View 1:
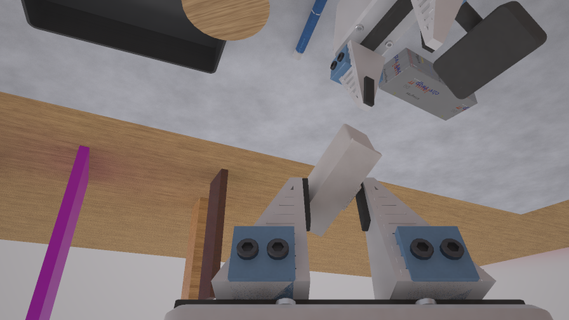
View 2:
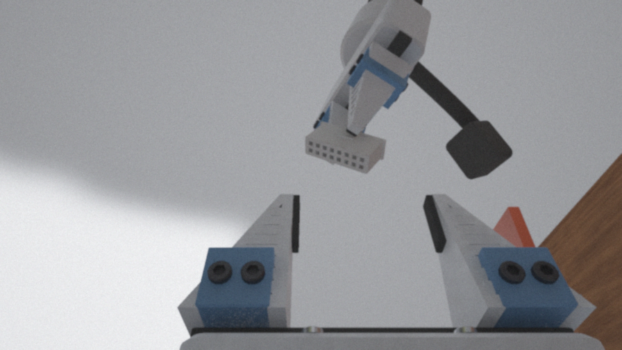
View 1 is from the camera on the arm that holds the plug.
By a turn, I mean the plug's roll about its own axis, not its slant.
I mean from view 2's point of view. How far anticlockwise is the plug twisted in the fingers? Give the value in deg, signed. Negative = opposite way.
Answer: +29.3

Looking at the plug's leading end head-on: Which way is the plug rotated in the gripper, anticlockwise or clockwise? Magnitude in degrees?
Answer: 29.3° anticlockwise

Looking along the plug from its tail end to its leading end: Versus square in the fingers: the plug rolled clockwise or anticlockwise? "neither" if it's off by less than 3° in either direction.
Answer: clockwise

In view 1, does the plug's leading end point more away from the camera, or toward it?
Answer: away

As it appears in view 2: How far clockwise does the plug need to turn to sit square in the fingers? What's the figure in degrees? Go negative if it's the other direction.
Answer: +29.3
